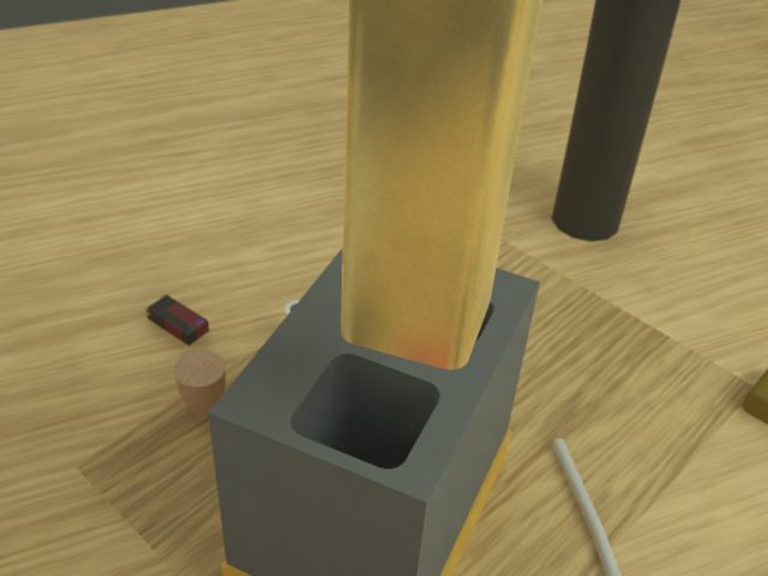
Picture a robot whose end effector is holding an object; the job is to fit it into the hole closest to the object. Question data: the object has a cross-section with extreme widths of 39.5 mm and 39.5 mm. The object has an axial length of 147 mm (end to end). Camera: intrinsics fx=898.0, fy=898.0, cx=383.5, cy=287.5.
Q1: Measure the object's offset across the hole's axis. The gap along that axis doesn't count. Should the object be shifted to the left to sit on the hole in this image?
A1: Yes
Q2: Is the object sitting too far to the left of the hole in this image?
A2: No
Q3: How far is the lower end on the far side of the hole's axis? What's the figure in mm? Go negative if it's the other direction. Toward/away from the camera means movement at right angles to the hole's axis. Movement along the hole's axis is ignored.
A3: 4
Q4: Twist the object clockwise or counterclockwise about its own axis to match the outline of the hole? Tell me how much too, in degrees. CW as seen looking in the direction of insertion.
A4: clockwise, 6°
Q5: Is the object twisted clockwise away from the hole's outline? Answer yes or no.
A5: No
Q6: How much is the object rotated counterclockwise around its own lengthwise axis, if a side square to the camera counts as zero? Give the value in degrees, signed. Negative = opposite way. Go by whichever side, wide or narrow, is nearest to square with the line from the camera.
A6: -13
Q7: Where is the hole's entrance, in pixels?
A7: [366, 407]
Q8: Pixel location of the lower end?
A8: [417, 313]
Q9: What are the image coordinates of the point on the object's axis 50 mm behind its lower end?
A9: [431, 179]
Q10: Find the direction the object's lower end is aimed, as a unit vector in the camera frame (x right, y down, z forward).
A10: [-0.05, 0.75, 0.66]
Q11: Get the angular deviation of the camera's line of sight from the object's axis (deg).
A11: 47°
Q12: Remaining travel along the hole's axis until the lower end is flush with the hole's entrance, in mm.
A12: 41 mm
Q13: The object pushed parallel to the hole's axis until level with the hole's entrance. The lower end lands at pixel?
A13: [408, 402]
